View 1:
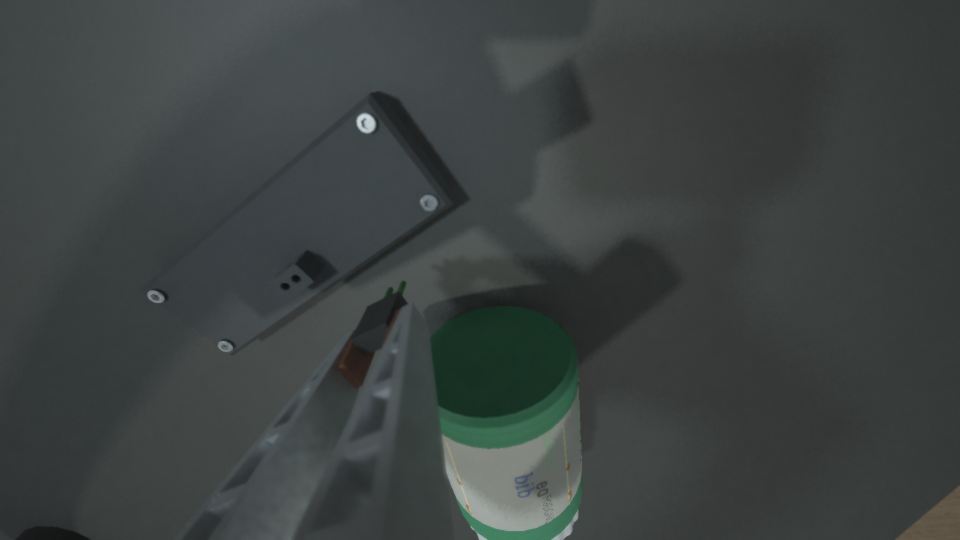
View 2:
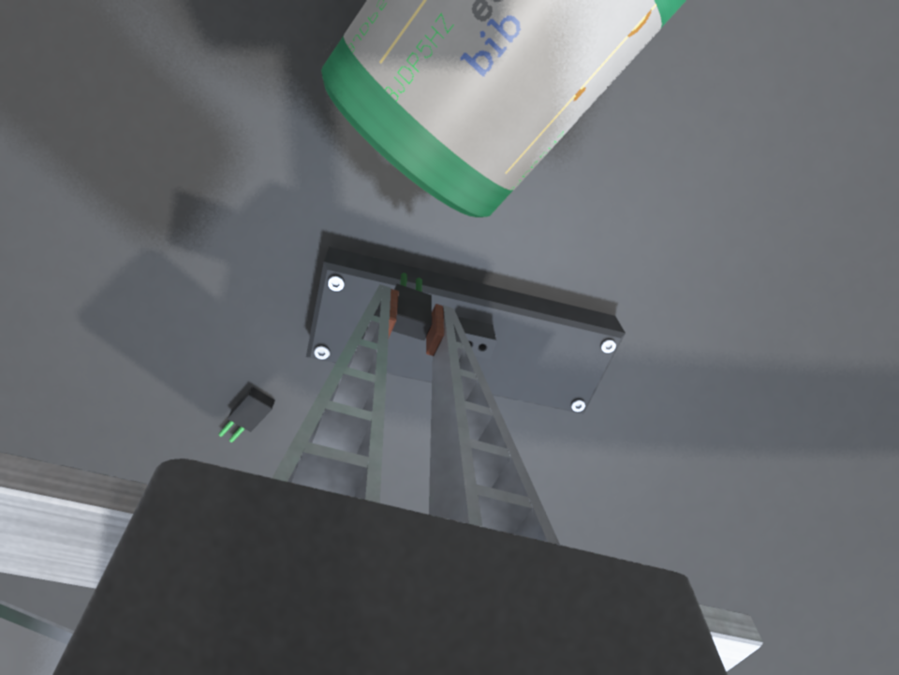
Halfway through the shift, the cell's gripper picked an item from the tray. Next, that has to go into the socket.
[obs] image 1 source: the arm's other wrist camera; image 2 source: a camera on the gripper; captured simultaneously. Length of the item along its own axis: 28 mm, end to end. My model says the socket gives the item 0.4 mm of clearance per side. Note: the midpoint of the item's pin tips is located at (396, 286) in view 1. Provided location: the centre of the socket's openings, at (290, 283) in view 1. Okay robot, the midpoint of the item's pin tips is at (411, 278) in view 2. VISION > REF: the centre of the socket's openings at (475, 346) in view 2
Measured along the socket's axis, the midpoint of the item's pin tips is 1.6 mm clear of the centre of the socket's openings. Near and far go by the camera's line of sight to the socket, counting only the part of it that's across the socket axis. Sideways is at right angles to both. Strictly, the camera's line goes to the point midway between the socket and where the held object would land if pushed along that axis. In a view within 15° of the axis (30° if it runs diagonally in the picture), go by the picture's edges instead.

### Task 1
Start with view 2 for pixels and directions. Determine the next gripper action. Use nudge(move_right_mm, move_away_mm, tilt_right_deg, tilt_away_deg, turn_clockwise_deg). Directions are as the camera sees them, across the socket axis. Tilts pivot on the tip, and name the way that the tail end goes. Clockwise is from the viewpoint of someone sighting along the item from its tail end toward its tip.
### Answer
nudge(19.6, 28.8, 1, -3, -6)
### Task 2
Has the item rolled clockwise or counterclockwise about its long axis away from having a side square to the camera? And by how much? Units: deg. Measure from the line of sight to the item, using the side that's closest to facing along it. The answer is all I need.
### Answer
Clockwise, 18.3°
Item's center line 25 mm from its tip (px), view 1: (377, 333)
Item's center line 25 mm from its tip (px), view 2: (409, 321)
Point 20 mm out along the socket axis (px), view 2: (480, 380)
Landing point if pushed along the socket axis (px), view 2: (411, 275)
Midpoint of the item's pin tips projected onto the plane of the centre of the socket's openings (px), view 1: (397, 283)
